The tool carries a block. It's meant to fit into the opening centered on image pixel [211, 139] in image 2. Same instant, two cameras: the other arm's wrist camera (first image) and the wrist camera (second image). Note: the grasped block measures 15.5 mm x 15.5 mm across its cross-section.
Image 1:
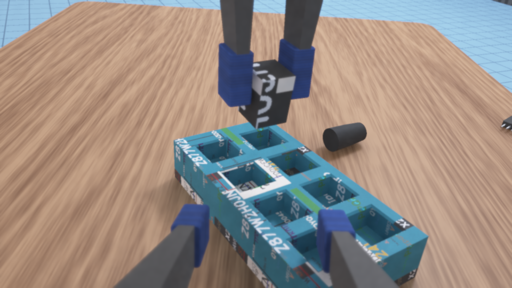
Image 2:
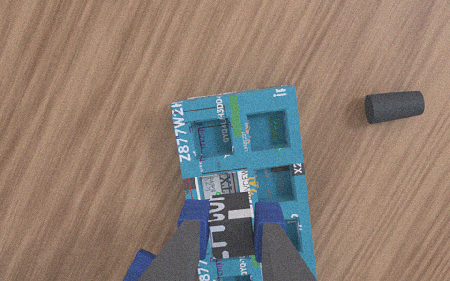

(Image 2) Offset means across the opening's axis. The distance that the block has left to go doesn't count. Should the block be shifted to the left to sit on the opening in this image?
Yes

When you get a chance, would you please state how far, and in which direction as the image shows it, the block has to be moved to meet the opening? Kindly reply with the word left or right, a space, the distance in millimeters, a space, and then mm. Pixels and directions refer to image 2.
left 9.6 mm

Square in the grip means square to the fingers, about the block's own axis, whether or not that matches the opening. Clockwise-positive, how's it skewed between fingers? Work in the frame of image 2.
-8°

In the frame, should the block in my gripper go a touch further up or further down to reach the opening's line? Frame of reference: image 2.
up

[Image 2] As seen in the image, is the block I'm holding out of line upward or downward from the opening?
downward

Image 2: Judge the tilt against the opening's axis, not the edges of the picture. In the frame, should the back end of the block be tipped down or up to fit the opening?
up

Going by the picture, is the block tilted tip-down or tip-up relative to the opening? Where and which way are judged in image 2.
tip-up
